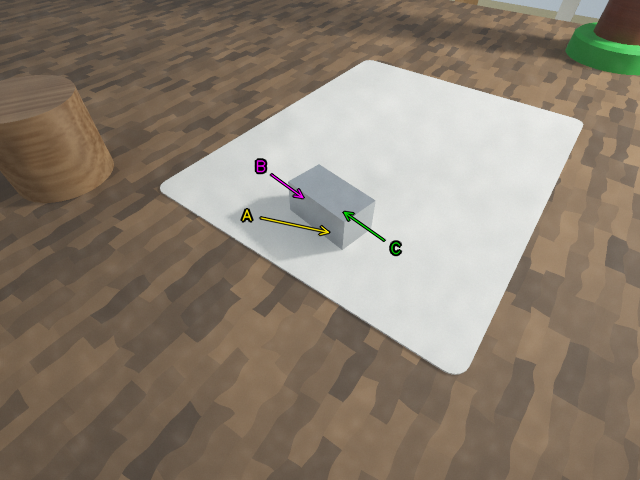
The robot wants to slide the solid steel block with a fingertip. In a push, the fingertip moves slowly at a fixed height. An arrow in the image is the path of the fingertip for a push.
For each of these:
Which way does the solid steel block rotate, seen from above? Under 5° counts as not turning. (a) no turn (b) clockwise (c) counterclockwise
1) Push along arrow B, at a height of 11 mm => c
